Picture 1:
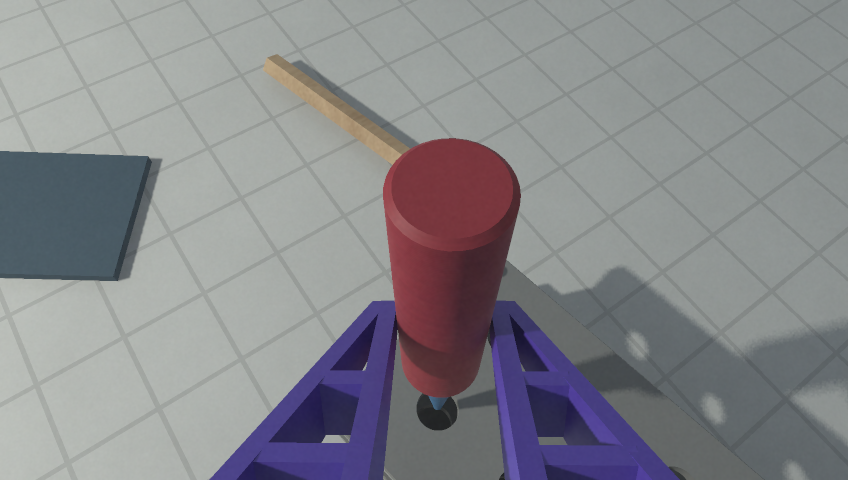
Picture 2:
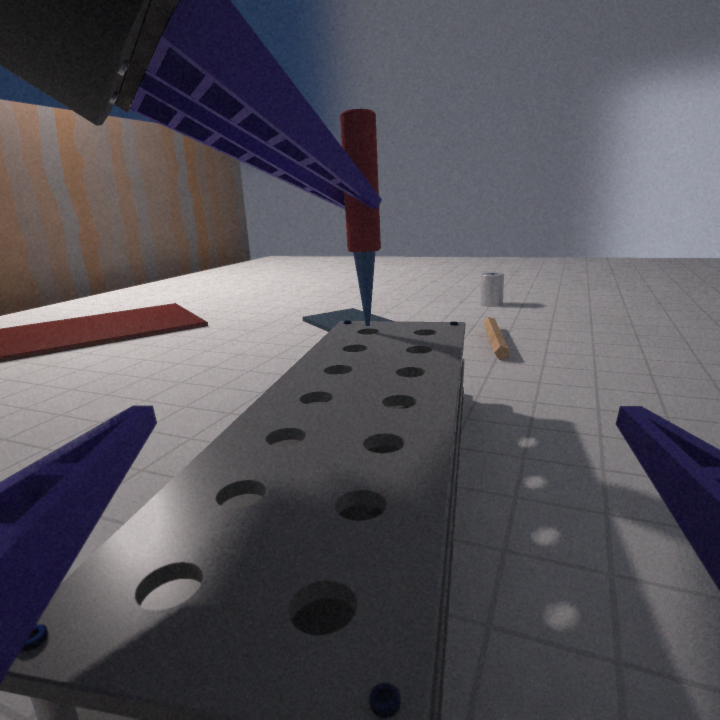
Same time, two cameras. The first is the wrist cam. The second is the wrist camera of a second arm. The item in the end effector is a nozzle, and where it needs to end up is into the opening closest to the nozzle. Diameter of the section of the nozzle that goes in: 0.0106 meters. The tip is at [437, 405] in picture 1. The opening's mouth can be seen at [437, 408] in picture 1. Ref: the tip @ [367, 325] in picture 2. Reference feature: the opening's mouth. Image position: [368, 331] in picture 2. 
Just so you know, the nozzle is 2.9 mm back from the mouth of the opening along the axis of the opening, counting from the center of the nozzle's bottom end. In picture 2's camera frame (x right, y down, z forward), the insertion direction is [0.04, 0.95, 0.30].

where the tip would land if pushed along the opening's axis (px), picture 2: [368, 331]
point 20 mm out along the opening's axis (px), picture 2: [366, 290]
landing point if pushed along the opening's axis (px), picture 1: [436, 408]
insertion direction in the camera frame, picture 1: [-0.05, 0.48, 0.88]
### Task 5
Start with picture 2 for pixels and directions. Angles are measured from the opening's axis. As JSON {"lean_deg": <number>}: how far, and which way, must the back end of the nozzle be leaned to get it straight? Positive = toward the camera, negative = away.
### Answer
{"lean_deg": 3}
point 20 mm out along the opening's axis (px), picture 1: [443, 388]
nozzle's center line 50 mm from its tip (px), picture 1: [442, 333]
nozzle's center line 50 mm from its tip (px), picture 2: [362, 218]
